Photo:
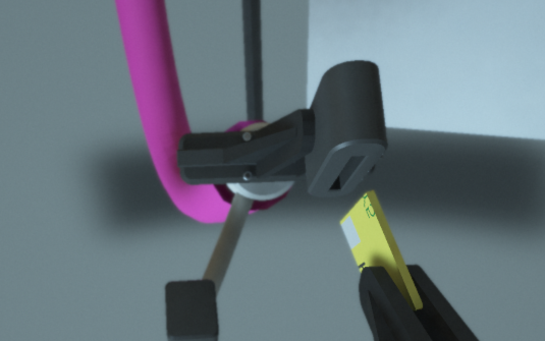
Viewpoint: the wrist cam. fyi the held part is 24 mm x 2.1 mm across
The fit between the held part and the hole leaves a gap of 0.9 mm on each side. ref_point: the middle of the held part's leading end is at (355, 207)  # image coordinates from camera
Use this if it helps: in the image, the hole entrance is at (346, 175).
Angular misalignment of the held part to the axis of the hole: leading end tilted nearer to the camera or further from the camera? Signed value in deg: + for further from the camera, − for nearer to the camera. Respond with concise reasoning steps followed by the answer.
If it were straight, the held part would be seen about 72° from end-on
It's seen about 78° from end-on
Its rear end leans 78 - 72 = 6° further from the camera, so its leading end points nearer to the camera
Answer: -6

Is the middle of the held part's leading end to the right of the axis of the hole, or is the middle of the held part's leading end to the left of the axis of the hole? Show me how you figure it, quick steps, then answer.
Leading end at (355, 207), hole at (346, 175)
Gap along the axis ≈ 14.1 mm
Pushed straight in, it lands at (350, 159)
Its miss has a component of 5.6 px to the right
Scale that way ≈ 3.56 px/mm
Offset = 5.6 / 3.56 = 1.6 mm
Answer: Right

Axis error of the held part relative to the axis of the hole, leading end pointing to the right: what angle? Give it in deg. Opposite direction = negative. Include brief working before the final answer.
Leading end at (355, 207)
10 mm back along its center line: (368, 239)
If it were straight, that would be at (358, 241)
The difference has a component of 10.4 px to the right
At about 3.83 px/mm, that's 10.4 / 3.83 = 2.7 mm
Its rear end leans asin(2.7 / 10) = 16° that way, so its leading end points to the left
Answer: -16

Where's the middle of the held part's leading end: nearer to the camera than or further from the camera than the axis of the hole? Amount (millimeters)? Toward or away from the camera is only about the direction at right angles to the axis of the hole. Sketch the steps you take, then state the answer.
Leading end at (355, 207), hole at (346, 175)
Gap along the axis ≈ 14.1 mm
Pushed straight in, it lands at (350, 159)
Its miss has a component of 15.1 px nearer to the camera
Scale that way ≈ 1.31 px/mm
Offset = 15.1 / 1.31 = 11.5 mm
Answer: 11.5 mm nearer

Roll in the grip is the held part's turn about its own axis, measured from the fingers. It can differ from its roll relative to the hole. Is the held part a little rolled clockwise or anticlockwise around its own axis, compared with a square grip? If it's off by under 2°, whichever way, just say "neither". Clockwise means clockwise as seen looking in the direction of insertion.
neither
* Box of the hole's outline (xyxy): [329, 156, 366, 191]
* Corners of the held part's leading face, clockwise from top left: (365, 192), (373, 189), (346, 219), (339, 221)
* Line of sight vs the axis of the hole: 69°
